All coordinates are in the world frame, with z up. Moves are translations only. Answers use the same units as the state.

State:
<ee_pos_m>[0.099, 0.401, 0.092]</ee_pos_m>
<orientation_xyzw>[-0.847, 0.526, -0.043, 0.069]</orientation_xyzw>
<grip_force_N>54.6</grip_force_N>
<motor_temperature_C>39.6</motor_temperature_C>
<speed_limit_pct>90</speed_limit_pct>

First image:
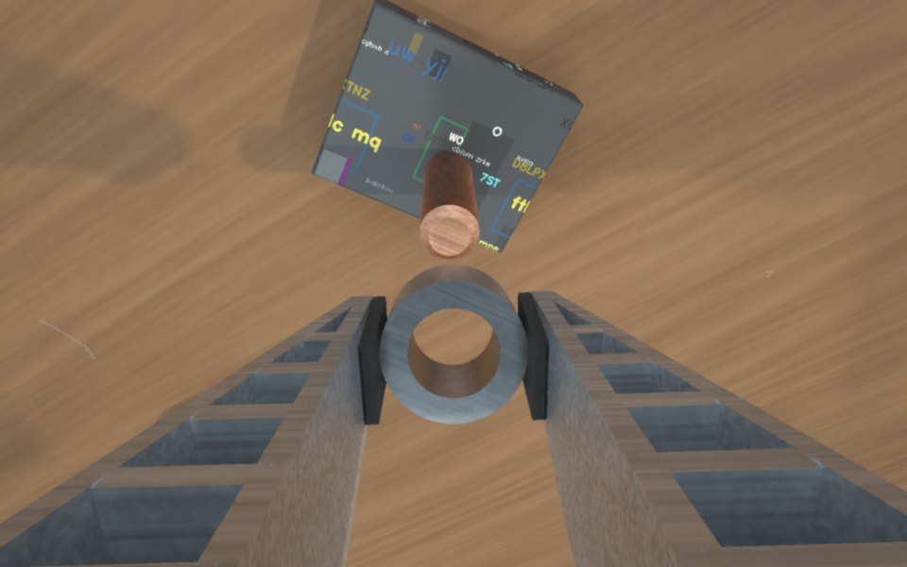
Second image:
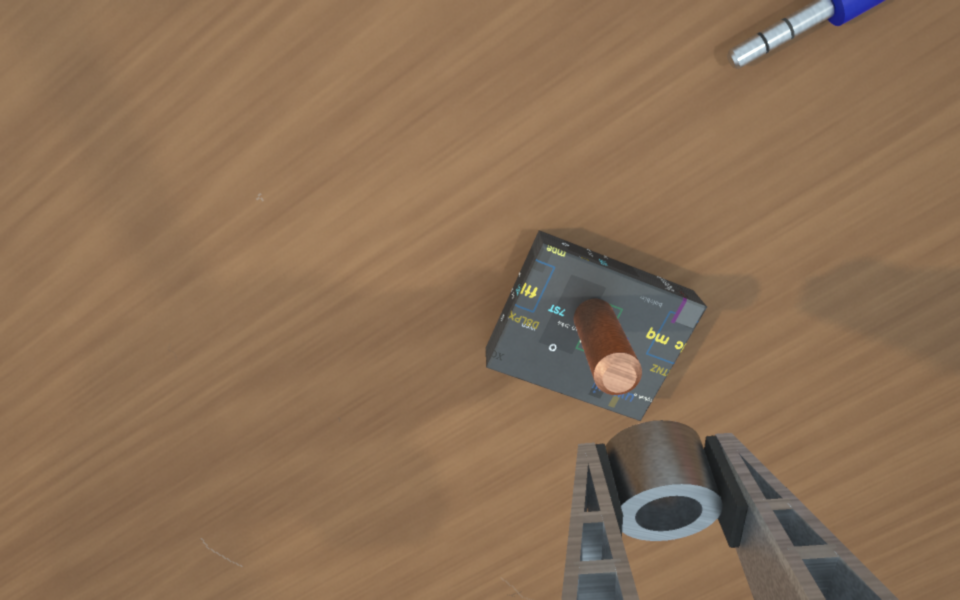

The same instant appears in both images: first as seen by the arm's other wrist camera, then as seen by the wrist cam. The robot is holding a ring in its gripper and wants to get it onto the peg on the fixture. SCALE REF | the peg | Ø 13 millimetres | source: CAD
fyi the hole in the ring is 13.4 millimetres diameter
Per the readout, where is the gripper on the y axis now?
0.401 m
